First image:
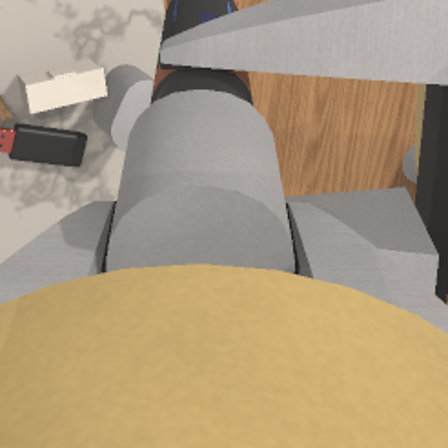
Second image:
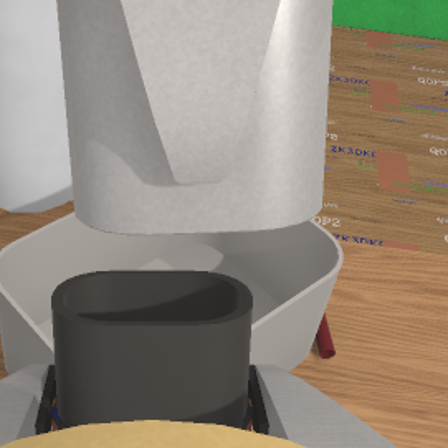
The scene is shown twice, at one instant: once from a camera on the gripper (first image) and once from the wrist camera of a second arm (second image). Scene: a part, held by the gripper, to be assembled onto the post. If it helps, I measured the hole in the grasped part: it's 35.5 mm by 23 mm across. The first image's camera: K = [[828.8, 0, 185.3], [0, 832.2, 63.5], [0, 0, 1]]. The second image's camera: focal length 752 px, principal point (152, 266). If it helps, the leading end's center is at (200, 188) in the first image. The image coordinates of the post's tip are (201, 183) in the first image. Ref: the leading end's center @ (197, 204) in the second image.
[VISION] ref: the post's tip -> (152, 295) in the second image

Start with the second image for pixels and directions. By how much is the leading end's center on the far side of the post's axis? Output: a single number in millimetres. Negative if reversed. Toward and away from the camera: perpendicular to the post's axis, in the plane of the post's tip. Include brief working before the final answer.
The second image: leading end at (197, 204), post at (152, 295)
The first image: leading end at (200, 188), post at (201, 183)
Let g be the gap along the axis, d the offset away from the second image's camera, and s the offset to the right in the second image
s ≈ 7.1 mm
In the second image it looks 14.5 mm out along the axis: 0.9 g + 0.43 d - 0.01 s = 14.5
In the first image it looks -0.1 mm across the axis (right is positive): -1.0 d + 0.03 s = -0.1
Solving: g = 16.0 mm, d = 0.3 mm
Final answer: 0.3

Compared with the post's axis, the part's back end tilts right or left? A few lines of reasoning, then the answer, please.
Leading end at (197, 204)
10 mm back along its center line: (195, 143)
If it were straight, that would be at (198, 143)
The difference has a component of 2.6 px left
At about 6.5 px/mm, that's 2.6 / 6.5 = 0.4 mm
Its back end leans asin(0.4 / 10) = 2° that way, so its leading end points right
Final answer: Left
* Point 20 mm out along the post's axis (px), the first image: (200, 235)
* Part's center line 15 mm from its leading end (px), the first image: (200, 234)
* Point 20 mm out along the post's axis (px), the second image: (152, 180)
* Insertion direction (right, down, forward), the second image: [0.00, 0.92, 0.39]
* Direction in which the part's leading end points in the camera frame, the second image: [0.04, 0.92, 0.40]
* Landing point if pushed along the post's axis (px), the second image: (194, 295)
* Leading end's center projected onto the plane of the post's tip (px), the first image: (201, 151)

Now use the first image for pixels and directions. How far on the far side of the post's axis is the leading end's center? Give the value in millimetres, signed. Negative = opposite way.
-7.1

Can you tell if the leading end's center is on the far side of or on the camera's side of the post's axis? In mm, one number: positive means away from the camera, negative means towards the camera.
-7.1
